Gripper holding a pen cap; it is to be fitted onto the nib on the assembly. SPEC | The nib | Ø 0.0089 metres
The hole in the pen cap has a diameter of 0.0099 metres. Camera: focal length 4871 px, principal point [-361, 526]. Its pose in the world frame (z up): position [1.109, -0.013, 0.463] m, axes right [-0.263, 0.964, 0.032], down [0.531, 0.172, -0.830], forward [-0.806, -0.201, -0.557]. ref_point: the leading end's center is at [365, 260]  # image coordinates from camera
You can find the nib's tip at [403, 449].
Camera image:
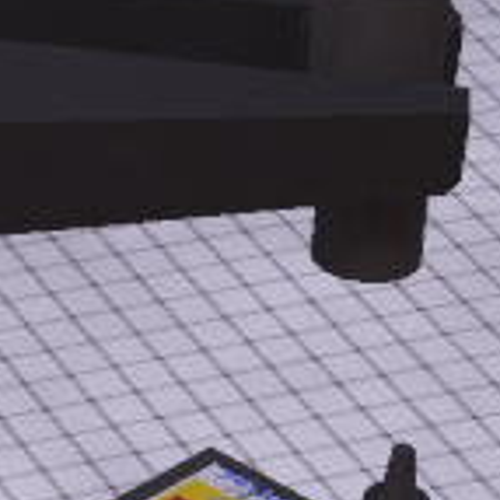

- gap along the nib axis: 25.6 mm
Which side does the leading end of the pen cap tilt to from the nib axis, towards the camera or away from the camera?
towards
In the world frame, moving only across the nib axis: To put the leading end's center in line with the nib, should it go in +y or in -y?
+y
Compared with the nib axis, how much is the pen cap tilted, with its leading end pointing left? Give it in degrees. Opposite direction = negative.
-1
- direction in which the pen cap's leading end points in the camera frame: [-0.02, 0.88, 0.48]
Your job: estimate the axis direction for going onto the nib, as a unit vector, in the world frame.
[0.00, 0.00, -1.00]
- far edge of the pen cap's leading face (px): [369, 237]
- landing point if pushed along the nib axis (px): [340, 448]
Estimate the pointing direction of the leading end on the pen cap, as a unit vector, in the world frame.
[0.09, 0.03, -1.00]
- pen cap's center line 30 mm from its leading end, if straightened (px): [396, 28]
